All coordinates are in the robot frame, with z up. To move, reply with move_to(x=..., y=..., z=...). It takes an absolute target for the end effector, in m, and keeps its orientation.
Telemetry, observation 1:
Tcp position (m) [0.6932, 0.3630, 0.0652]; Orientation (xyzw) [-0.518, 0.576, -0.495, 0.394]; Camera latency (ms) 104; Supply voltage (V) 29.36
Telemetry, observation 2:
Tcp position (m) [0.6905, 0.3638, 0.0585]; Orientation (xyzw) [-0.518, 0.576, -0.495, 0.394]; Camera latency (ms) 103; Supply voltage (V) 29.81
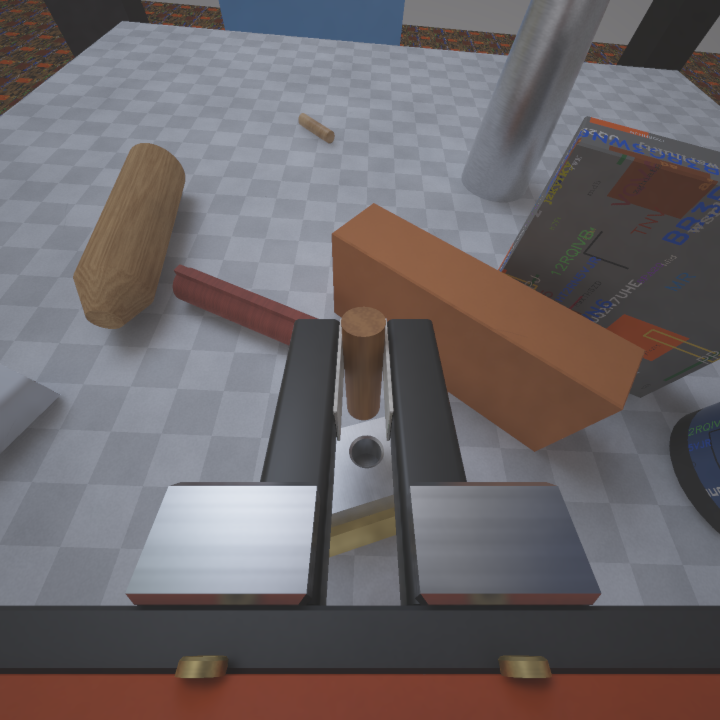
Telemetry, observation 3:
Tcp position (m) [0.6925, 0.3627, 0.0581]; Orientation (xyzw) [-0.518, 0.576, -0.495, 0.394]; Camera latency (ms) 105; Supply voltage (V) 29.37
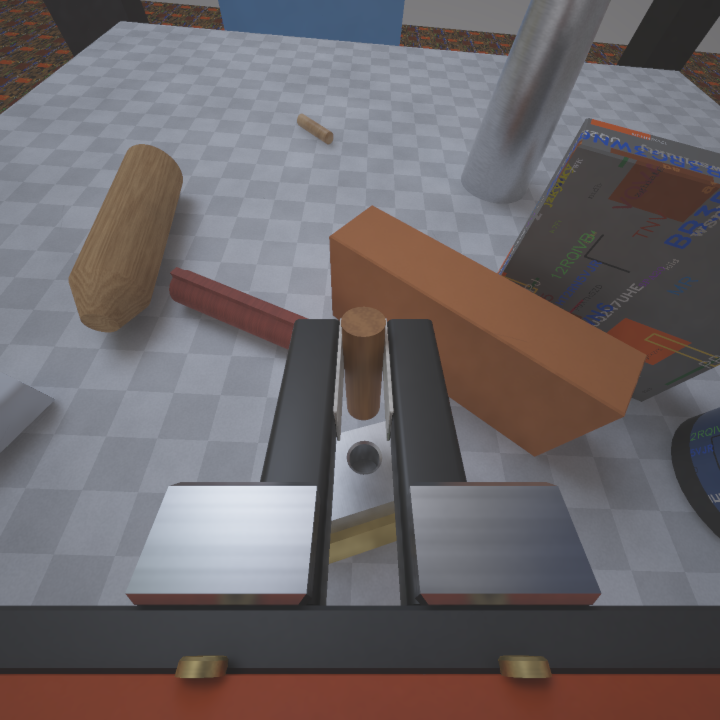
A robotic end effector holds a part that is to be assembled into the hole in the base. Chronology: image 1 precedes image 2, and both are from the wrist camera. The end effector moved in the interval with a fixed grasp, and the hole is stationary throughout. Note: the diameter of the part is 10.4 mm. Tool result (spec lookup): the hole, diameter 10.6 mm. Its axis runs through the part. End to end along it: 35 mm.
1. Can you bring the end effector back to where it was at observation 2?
move_to(x=0.6905, y=0.3638, z=0.0585)
